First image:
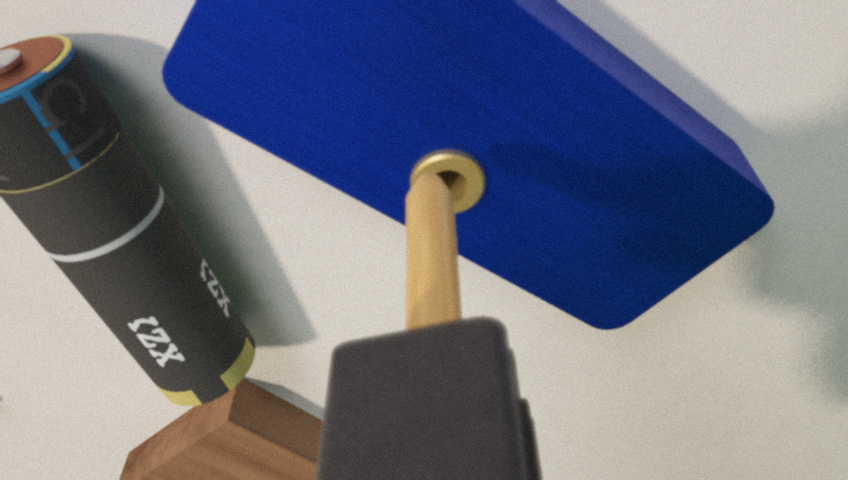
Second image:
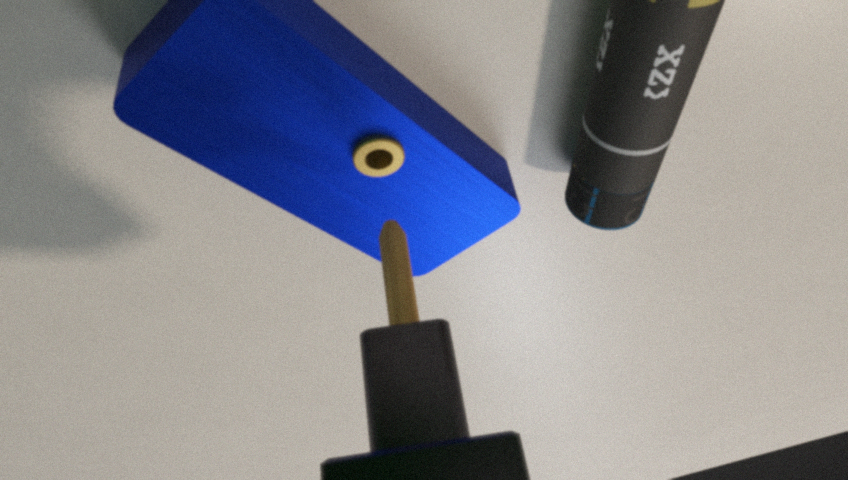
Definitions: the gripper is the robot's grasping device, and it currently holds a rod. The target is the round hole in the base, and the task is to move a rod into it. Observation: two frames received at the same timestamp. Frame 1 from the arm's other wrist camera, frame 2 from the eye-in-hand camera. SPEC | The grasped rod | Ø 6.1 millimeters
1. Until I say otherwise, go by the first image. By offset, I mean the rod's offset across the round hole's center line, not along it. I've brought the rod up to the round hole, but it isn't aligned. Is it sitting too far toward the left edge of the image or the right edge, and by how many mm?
The left edge, 3 mm
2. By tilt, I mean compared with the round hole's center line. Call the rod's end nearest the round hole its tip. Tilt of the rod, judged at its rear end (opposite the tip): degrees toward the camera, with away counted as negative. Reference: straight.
-2°
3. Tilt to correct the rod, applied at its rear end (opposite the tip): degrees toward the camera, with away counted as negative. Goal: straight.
2°
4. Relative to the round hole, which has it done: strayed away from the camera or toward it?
toward
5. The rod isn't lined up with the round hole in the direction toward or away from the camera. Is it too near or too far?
Too near
